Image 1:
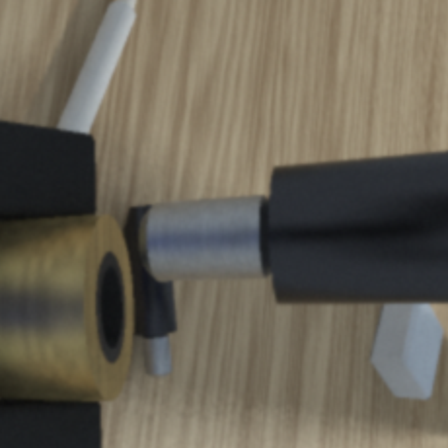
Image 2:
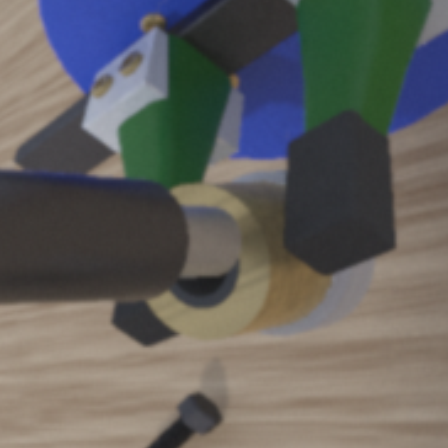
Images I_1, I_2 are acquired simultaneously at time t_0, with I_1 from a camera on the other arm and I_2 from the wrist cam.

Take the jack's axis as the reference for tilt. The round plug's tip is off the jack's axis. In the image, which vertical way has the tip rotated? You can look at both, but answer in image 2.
Down
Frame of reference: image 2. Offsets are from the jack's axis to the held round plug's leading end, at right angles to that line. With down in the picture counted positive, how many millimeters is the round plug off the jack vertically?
-2.3 mm
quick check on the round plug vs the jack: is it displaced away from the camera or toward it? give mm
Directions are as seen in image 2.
toward the camera, 6.8 mm
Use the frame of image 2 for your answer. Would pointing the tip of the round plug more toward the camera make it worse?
Yes
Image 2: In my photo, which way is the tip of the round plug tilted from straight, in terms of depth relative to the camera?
Toward the camera
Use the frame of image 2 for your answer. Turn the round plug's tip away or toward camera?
away
